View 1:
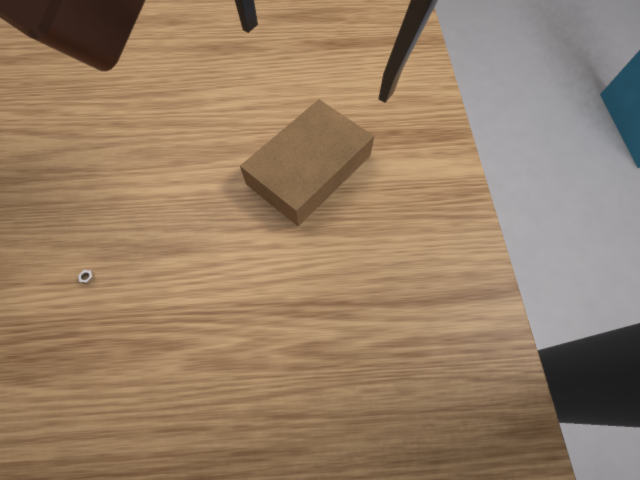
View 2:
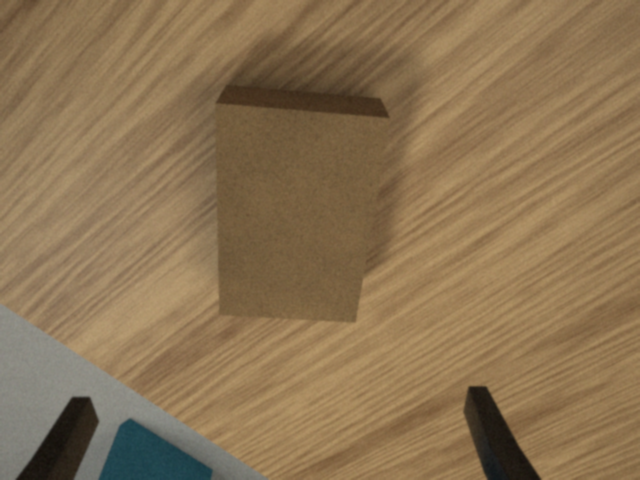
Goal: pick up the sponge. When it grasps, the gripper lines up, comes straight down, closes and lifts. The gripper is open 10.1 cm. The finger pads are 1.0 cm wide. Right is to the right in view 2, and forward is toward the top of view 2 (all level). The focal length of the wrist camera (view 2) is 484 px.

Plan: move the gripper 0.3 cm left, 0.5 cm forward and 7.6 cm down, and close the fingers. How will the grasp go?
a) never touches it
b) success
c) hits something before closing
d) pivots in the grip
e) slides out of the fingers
a

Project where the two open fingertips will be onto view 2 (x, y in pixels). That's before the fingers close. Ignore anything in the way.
[154, 246] and [406, 240]

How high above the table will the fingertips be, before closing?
3.6 cm
